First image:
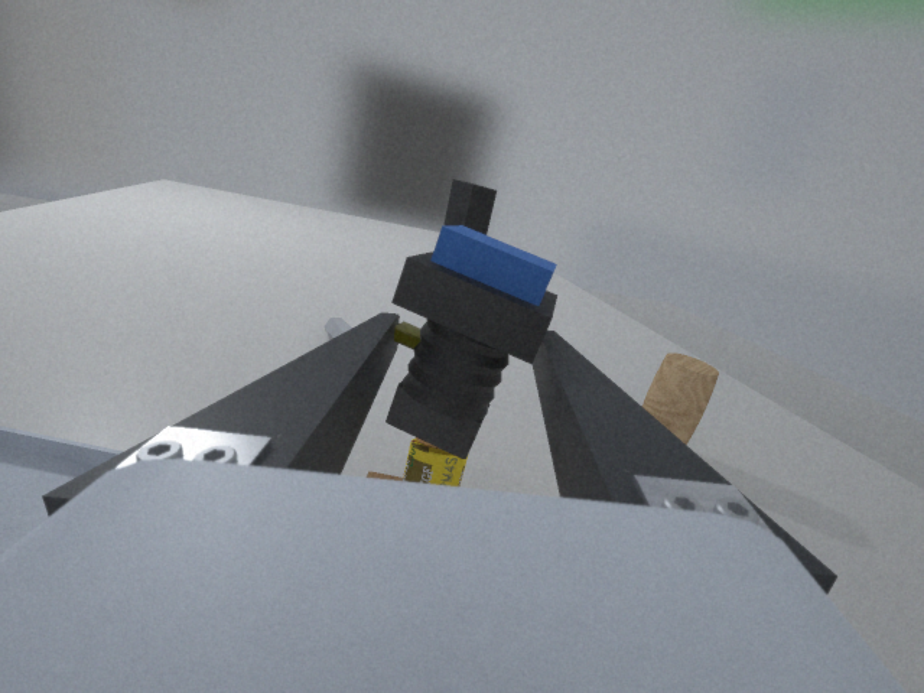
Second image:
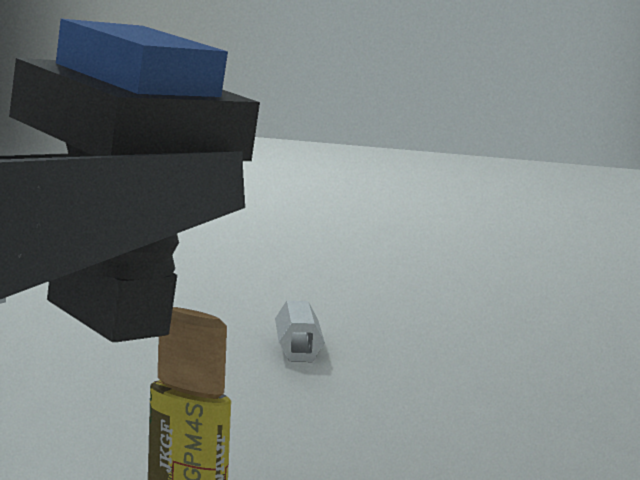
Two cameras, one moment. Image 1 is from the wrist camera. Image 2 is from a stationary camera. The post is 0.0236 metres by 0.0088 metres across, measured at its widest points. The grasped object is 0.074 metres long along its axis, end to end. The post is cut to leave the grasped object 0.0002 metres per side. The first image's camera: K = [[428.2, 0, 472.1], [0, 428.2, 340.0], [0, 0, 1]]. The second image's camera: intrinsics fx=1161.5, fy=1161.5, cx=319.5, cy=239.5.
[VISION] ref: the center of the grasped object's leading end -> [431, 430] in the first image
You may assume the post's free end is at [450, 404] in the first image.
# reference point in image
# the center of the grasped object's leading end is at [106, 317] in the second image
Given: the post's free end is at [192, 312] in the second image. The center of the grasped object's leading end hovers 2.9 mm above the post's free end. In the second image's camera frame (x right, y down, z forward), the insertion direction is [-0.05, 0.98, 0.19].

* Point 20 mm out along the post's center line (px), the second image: [195, 242]
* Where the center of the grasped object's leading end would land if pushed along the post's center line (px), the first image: [430, 436]
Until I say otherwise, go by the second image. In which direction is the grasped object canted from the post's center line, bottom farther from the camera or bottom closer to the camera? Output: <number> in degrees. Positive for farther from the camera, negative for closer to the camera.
5
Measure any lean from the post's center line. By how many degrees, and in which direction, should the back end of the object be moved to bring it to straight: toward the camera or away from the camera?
5°, away from the camera
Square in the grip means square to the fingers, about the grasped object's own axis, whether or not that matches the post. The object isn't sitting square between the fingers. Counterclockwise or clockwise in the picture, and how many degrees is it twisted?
Clockwise, 12°
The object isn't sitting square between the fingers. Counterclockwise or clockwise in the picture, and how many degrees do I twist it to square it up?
Counterclockwise, 12°
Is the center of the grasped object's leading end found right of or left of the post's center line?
Left
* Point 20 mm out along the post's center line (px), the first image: [459, 364]
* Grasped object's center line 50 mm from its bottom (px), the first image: [478, 312]
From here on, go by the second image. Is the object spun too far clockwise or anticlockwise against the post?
clockwise
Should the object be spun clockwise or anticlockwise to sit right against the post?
anticlockwise
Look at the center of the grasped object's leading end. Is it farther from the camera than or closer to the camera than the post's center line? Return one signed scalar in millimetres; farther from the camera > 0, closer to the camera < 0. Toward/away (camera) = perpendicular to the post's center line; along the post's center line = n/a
-17
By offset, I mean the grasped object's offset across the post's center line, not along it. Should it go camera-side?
No.
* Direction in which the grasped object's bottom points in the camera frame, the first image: [-0.35, 0.88, 0.33]
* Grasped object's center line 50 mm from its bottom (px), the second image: [131, 129]
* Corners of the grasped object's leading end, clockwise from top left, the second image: [44, 299], [102, 293], [171, 335], [112, 343]
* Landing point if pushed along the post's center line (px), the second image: [106, 327]
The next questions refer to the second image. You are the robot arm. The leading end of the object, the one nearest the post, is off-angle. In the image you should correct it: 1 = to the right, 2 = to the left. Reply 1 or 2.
1
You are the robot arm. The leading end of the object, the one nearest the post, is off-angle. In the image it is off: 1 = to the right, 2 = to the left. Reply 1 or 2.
2
